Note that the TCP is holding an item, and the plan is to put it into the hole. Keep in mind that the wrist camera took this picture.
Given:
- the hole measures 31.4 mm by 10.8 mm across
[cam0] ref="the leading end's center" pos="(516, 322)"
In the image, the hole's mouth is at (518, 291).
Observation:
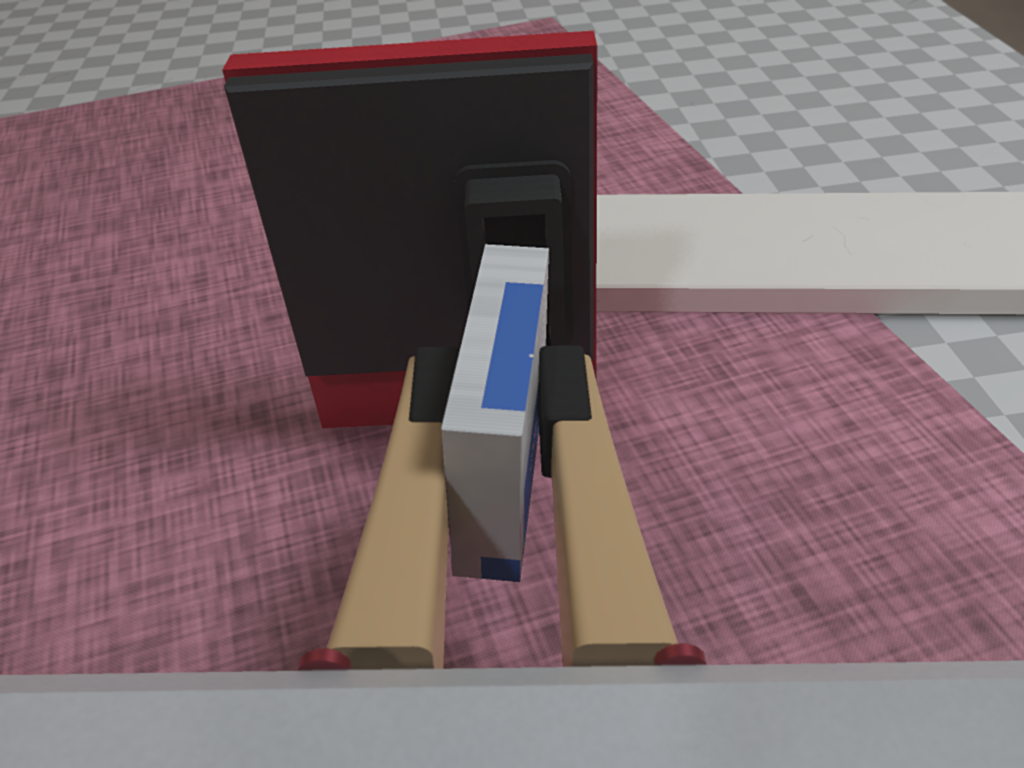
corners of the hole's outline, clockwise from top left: (481, 217), (545, 213), (551, 356), (495, 359)
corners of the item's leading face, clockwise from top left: (485, 244), (548, 248), (544, 391), (488, 387)
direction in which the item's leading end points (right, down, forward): [0.11, -0.66, 0.74]
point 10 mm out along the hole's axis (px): (520, 325)
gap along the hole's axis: 11 mm
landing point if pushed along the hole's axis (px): (515, 283)

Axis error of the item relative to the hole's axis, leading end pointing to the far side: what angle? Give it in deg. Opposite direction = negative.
-0.2

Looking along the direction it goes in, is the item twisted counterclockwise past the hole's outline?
No.

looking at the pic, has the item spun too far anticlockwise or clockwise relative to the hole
clockwise

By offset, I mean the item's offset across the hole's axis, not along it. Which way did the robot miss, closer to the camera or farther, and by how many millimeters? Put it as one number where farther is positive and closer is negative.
-2 mm
